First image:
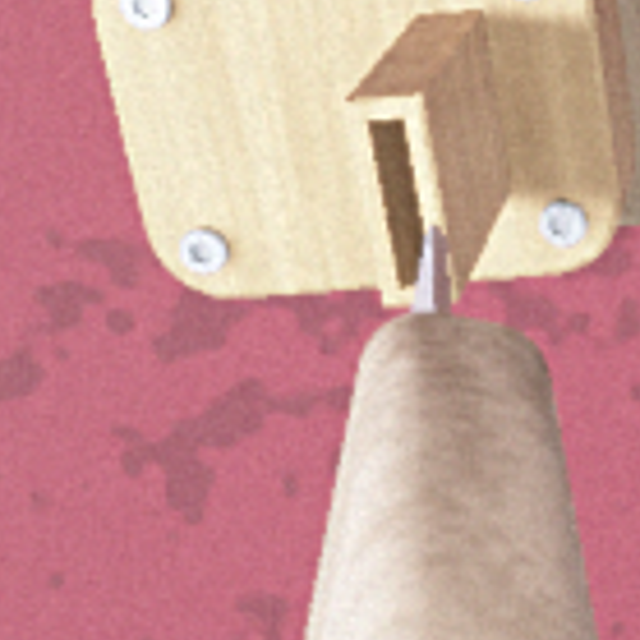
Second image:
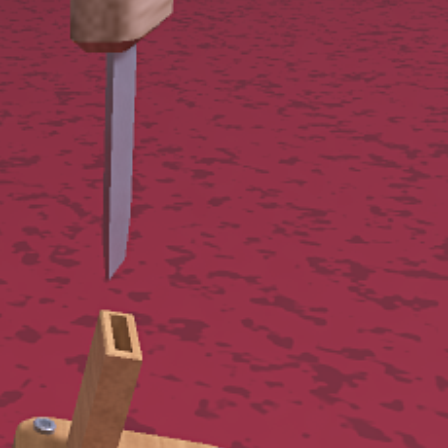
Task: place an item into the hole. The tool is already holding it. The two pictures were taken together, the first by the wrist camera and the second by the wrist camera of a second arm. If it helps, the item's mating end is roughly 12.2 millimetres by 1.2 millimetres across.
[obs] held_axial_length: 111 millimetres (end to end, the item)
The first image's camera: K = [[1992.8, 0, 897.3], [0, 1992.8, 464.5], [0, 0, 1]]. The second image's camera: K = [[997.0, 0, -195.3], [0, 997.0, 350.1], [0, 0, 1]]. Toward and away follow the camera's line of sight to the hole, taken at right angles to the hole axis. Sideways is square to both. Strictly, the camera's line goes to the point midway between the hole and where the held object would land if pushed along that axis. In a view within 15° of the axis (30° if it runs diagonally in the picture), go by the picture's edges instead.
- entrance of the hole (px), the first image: [401, 205]
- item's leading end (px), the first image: [421, 280]
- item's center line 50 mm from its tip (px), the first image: [428, 583]
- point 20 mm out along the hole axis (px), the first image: [344, 295]
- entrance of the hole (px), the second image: [120, 332]
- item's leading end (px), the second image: [115, 269]
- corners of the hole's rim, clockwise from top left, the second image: [109, 313], [126, 316], [132, 352], [115, 349]
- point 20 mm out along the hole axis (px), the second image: [149, 226]
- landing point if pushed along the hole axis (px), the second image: [101, 322]
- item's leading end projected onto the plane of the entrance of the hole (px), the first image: [446, 234]
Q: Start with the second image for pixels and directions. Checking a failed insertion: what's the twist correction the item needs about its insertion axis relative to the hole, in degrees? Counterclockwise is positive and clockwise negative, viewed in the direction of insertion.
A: 21°
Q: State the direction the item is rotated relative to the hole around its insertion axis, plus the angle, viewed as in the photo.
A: clockwise, 21°
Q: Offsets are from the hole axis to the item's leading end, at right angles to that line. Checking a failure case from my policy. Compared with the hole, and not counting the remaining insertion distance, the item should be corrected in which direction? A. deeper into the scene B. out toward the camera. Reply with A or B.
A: B
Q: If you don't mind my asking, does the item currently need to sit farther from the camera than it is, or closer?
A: closer
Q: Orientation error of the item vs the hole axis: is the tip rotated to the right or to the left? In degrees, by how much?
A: right, 11°
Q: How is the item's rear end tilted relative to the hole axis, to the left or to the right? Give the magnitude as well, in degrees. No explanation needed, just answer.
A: left, 11°
